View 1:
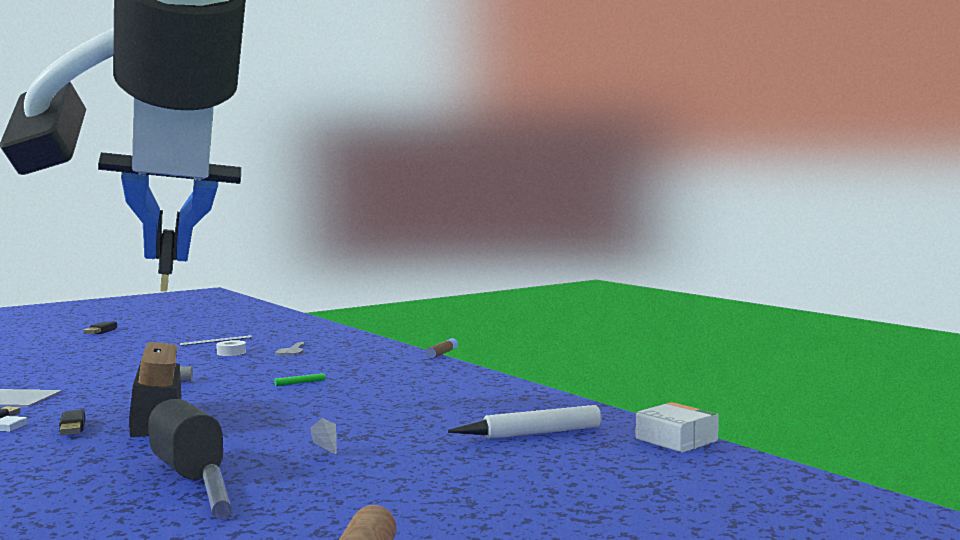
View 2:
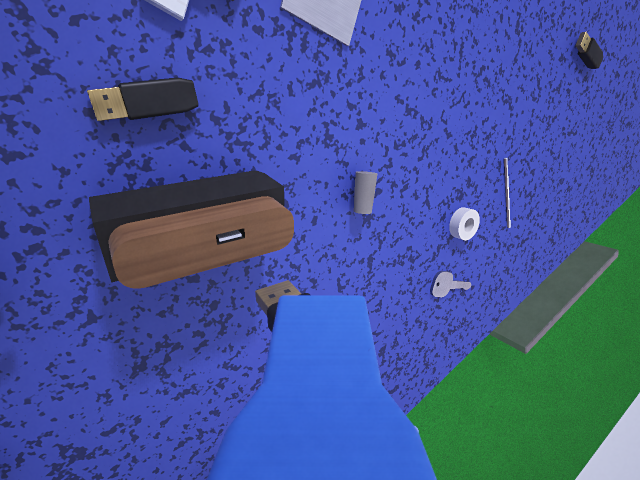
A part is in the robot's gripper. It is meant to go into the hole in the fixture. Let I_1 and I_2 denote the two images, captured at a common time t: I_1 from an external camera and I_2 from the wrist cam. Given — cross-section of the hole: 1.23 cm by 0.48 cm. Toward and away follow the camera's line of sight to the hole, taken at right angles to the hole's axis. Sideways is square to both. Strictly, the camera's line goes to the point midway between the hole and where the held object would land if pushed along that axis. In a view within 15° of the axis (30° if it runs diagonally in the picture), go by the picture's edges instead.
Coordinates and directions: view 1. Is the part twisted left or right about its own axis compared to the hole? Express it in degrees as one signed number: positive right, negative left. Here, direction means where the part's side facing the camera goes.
0

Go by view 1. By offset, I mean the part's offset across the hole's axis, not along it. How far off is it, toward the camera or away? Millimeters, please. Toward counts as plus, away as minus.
+1 mm

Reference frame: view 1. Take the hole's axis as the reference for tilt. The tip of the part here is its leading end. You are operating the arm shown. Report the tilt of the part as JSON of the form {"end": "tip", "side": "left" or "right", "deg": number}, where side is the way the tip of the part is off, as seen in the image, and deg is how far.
{"end": "tip", "side": "right", "deg": 2}

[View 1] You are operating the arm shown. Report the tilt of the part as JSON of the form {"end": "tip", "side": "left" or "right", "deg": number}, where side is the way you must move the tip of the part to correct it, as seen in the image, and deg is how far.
{"end": "tip", "side": "left", "deg": 2}

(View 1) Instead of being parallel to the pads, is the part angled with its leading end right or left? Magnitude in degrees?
0 deg
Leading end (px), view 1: (164, 290)
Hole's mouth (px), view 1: (157, 350)
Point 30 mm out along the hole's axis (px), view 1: (162, 308)
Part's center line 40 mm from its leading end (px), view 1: (168, 233)
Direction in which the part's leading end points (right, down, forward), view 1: [-0.11, 0.99, 0.10]
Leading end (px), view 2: (272, 290)
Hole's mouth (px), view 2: (230, 236)
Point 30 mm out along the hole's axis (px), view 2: (259, 271)
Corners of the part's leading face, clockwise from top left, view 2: (254, 290), (288, 279), (289, 290), (255, 301)
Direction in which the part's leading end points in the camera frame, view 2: [-0.52, -0.39, 0.76]
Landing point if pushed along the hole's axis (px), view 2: (228, 236)
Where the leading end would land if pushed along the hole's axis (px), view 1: (157, 350)

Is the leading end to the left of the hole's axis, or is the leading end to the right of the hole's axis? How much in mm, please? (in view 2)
Left, 1 mm
